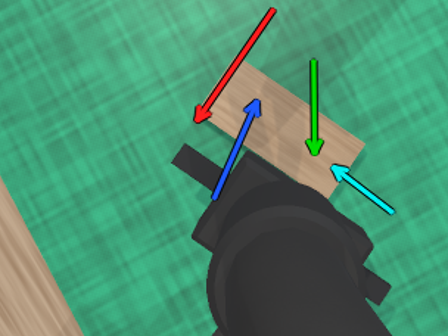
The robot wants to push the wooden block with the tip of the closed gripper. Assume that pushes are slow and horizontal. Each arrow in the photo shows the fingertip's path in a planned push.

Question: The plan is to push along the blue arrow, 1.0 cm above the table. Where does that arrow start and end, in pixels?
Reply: From (214, 197) to (256, 102)

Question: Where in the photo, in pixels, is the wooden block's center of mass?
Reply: (280, 126)

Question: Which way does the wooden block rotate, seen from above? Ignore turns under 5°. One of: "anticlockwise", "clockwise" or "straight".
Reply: clockwise
